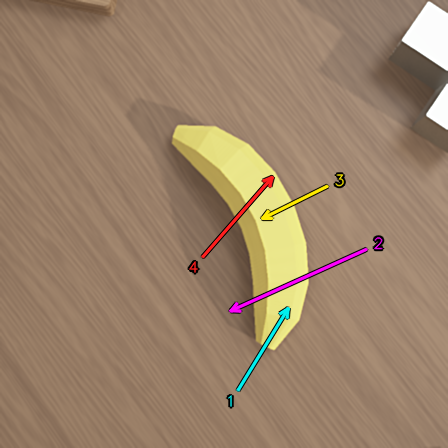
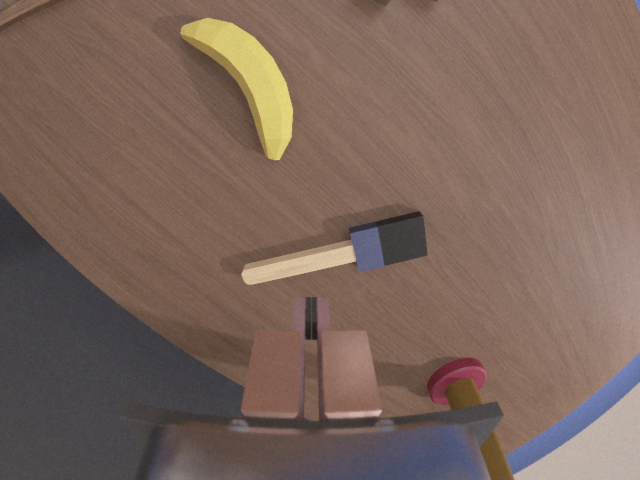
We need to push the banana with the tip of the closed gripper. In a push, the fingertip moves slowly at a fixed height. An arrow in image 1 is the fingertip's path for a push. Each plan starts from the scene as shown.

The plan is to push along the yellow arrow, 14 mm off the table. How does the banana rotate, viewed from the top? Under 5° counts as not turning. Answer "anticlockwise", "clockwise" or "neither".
neither

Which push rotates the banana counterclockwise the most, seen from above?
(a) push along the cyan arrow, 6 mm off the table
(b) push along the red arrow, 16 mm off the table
(a)
